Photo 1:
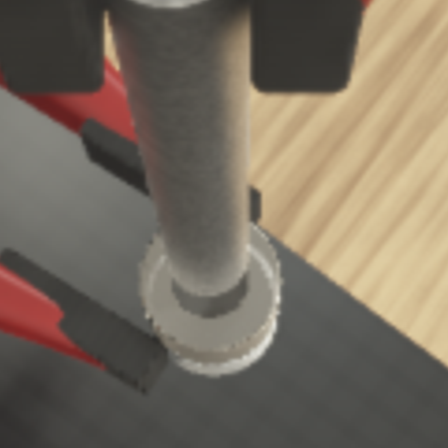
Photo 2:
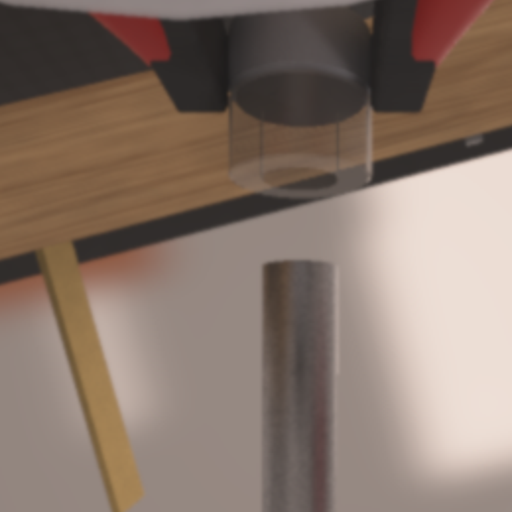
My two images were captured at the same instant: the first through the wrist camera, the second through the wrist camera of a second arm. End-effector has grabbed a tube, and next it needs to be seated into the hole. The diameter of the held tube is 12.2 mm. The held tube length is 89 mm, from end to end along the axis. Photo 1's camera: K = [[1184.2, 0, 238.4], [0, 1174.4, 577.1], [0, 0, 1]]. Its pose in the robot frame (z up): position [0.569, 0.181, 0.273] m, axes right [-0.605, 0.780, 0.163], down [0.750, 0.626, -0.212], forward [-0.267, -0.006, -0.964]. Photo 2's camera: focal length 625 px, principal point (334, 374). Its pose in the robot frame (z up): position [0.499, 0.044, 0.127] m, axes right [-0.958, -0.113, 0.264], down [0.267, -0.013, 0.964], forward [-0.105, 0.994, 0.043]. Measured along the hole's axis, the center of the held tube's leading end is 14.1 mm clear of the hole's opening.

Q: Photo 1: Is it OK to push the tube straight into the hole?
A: Yes. It's lined up and straight, so guide it straight in.
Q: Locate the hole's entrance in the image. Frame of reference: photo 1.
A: (210, 279)
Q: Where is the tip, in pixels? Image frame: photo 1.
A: (207, 255)
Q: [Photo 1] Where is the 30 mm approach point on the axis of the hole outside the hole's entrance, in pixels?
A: (203, 223)
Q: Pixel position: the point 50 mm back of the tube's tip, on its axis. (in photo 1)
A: (192, 126)
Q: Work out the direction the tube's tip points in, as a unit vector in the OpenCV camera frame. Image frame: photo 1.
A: [0.01, 0.00, 1.00]
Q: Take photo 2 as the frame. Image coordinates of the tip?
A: (300, 266)
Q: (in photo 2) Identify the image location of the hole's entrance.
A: (300, 179)
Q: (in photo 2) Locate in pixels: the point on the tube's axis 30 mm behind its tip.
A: (299, 450)
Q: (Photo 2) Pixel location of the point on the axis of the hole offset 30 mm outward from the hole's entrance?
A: (299, 364)
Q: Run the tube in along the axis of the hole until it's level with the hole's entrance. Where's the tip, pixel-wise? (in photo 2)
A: (300, 179)
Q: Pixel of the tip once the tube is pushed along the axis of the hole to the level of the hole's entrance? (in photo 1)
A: (210, 279)
